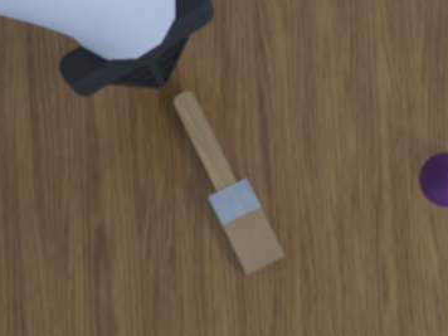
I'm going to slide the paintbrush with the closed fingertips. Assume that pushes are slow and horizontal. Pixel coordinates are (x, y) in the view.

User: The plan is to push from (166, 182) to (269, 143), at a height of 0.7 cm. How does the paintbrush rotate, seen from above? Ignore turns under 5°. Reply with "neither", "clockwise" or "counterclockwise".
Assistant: clockwise
